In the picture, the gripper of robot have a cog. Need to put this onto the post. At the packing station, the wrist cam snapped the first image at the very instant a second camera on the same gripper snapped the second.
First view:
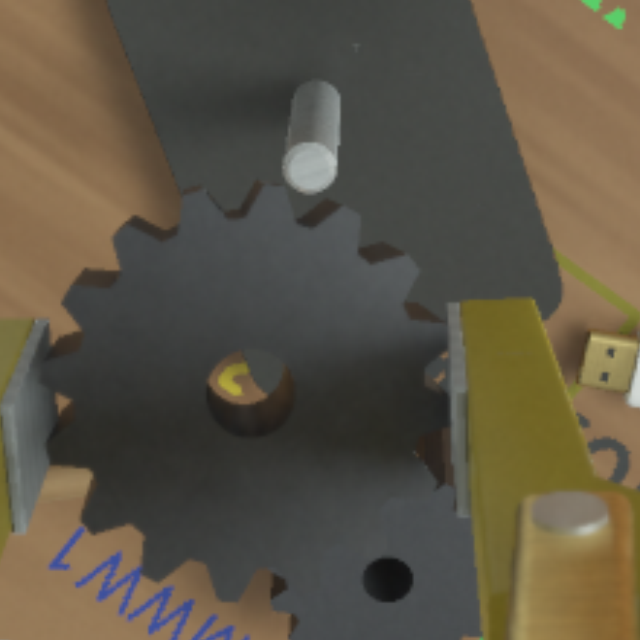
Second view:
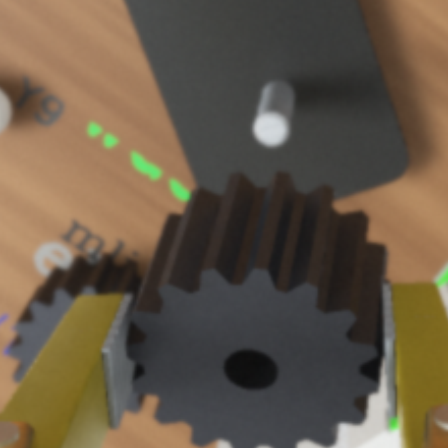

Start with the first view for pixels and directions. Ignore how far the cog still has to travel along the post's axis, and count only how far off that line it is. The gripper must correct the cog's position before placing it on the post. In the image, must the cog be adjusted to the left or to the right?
To the right
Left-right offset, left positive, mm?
3.7 mm
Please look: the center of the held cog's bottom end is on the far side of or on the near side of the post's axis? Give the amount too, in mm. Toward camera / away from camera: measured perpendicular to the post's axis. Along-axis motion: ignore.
2.1 mm to the near side
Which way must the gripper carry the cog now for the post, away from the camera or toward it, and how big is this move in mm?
Away from the camera, 2.1 mm.
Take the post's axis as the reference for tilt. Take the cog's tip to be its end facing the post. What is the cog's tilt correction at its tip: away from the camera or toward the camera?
The tip needs 18° toward the camera.
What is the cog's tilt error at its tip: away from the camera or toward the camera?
The tip is off by 18° away from the camera.
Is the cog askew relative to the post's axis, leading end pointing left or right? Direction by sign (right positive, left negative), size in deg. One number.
-3
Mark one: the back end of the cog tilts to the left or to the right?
right
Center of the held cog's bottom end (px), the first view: (244, 364)
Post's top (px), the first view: (309, 169)
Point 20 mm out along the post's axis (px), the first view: (302, 229)
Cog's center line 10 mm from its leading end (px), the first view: (247, 378)
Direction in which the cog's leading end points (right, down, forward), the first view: [-0.11, -0.01, 0.99]
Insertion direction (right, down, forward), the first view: [-0.01, -0.31, 0.95]
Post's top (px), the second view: (271, 130)
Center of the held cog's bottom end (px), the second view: (273, 268)
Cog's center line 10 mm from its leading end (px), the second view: (262, 317)
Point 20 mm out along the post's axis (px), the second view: (265, 162)
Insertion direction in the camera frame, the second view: [-0.01, -0.31, 0.95]
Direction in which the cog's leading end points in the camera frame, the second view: [0.08, -0.57, 0.82]
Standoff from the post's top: 60.7 mm
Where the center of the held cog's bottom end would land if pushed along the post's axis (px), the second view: (290, 144)
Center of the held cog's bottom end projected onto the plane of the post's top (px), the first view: (279, 147)
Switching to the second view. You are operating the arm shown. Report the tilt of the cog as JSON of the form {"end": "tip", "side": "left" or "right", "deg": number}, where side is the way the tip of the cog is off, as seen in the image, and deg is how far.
{"end": "tip", "side": "right", "deg": 2}
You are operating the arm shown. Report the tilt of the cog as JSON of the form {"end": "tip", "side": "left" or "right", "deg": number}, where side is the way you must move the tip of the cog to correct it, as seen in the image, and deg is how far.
{"end": "tip", "side": "left", "deg": 2}
